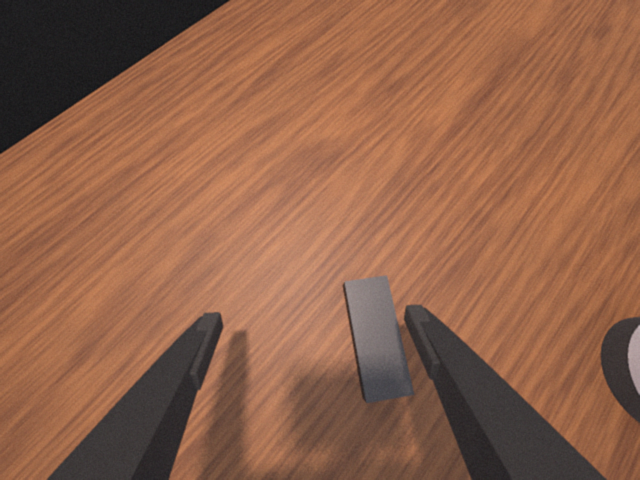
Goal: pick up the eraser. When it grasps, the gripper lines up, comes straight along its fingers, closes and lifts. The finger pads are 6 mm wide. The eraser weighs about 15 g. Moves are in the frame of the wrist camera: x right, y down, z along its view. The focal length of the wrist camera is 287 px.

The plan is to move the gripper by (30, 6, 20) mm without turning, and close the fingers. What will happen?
The fingers miss it, and close on air.
